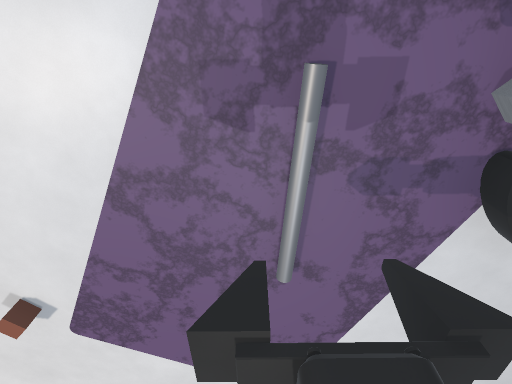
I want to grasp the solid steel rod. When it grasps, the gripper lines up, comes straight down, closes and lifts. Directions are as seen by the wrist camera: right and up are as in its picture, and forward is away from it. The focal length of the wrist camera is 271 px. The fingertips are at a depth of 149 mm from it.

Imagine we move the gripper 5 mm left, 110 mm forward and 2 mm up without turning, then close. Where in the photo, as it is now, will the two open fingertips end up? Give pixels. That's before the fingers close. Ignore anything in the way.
(256, 231) and (323, 231)

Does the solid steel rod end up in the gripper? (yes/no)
yes

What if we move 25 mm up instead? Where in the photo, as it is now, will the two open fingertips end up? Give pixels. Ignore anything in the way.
(266, 219) and (383, 218)

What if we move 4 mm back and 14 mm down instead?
(266, 292) and (385, 290)

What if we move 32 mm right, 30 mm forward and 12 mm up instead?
(312, 234) and (409, 233)

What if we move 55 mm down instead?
(265, 364) and (382, 363)
